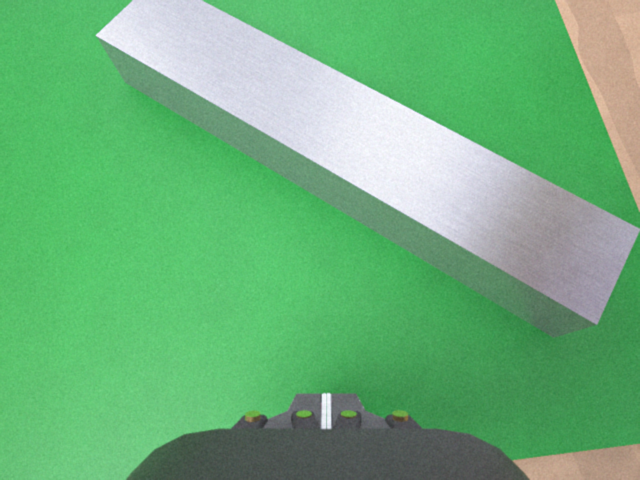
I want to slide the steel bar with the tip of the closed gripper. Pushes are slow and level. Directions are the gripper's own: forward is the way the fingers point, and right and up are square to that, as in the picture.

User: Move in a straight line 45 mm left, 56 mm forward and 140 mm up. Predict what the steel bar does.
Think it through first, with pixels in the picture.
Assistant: The push goes from (326, 415) to (228, 68).
In the picture, it goes mostly up.
The center of mass is at (340, 143). Projected to the push's height, it's at (340, 138).
The push's line passes left of the center of mass.
Pushing up, left of the center of mass, turns it clockwise.
Answer: It slides, and turns clockwise by about 15° (seen from above).
